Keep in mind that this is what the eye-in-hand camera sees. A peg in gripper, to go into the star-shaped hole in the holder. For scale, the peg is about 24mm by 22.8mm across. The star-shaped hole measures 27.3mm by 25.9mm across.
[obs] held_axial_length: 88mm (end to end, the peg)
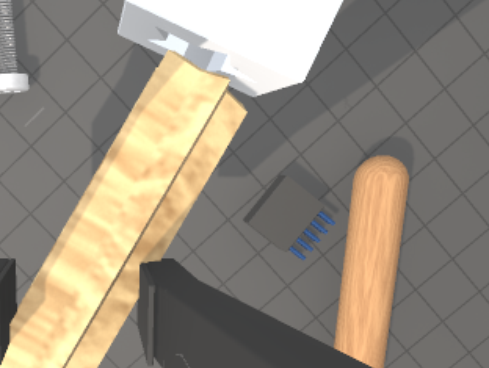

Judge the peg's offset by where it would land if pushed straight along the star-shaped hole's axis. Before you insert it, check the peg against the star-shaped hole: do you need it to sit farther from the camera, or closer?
Closer
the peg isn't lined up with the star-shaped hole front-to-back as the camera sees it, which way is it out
back, away from the camera
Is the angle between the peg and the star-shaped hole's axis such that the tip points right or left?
right
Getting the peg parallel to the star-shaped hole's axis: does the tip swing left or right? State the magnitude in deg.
left, 6°
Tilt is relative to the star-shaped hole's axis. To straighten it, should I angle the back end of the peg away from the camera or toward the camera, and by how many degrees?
Away from the camera, 8 degrees
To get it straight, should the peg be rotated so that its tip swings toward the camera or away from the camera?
Toward the camera
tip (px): (202, 79)
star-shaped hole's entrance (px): (198, 55)
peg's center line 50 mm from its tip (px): (91, 271)
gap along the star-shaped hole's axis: 3.7 mm
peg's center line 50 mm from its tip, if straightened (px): (112, 278)
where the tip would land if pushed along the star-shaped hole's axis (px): (209, 63)
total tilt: 10°
